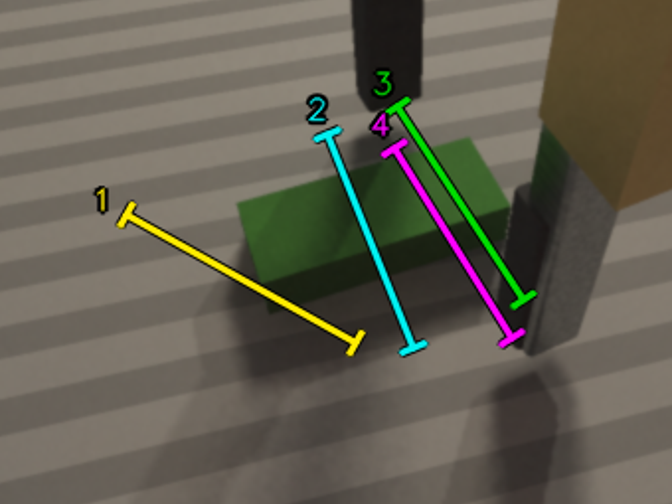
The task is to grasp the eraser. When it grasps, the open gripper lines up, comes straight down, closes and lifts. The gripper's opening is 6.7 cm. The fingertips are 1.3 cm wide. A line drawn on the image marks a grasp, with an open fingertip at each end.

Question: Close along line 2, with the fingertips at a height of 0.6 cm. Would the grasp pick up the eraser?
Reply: Yes
